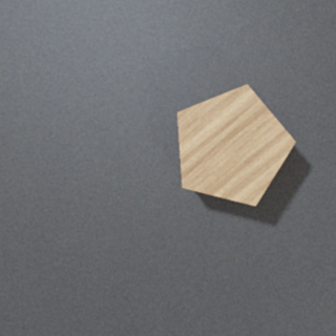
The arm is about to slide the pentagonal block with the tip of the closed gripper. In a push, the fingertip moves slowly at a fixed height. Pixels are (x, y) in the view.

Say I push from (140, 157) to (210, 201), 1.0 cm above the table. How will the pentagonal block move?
It slides, and turns counterclockwise by about 30° (seen from above).
